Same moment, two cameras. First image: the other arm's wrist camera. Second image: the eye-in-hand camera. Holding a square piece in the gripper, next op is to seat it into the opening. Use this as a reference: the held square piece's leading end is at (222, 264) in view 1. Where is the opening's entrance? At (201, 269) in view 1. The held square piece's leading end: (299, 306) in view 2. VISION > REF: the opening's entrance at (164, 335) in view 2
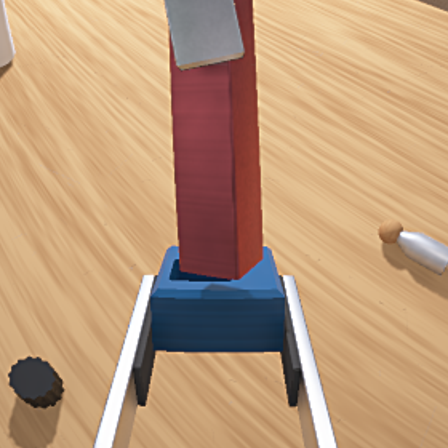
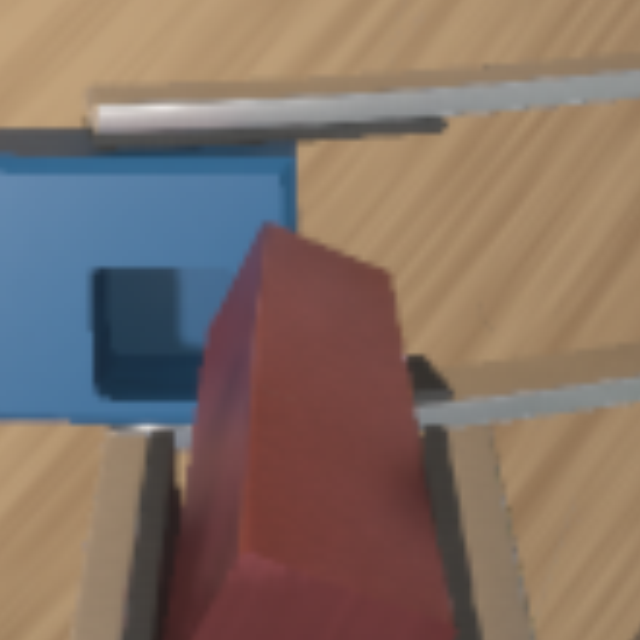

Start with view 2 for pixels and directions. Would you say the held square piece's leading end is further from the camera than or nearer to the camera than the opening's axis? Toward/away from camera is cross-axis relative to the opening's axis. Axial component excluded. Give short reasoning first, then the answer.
View 2: tip at (299, 306), opening at (164, 335)
View 1: tip at (222, 264), opening at (201, 269)
Let g be the gap along the axis, d the offset away from view 2's camera, and s the offset to the right in view 2
s ≈ 13.6 mm
In view 2 it looks -6.3 mm out along the axis: 0.32 g + 0.94 d - 0.1 s = -6.3
In view 1 it looks 1.2 mm out along the axis: 0.92 g + 0.08 d - 0.38 s = 1.2
Solving: g = 7.6 mm, d = -7.8 mm
So: Nearer
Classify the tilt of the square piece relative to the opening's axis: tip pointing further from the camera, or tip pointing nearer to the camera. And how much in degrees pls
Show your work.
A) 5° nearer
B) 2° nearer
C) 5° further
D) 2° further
If it were straight, the square piece would be seen about 17° from end-on
It's seen about 19° from end-on
Its rear end leans 19 - 17 = 2° further from the camera, so its tip points nearer to the camera
So: B
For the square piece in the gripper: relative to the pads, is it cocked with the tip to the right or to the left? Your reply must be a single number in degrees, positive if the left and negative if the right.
0
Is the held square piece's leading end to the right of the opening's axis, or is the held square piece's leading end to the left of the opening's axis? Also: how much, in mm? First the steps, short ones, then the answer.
Tip at (299, 306), opening at (164, 335)
Gap along the axis ≈ 7.5 mm
Pushed straight in, it lands at (299, 286)
Its miss has a component of 127.7 px to the right
Scale that way ≈ 9.36 px/mm
Offset = 127.7 / 9.36 = 13.6 mm
So: 13.6 mm right
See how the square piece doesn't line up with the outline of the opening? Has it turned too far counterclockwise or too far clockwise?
clockwise
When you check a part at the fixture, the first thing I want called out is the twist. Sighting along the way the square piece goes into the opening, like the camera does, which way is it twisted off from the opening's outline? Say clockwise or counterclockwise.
clockwise
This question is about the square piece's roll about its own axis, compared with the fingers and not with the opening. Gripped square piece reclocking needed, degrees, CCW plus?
+26°
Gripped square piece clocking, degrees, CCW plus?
-26°
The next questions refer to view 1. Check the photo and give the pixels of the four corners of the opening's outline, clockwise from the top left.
(174, 258), (231, 259), (232, 281), (168, 280)
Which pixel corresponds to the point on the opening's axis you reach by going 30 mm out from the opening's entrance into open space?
(200, 161)
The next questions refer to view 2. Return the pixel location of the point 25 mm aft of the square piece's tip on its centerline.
(300, 394)
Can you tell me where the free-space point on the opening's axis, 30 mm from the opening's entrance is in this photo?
(140, 430)
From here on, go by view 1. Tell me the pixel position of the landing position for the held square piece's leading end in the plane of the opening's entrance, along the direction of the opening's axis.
(222, 292)
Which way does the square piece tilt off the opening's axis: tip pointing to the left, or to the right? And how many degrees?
2° right
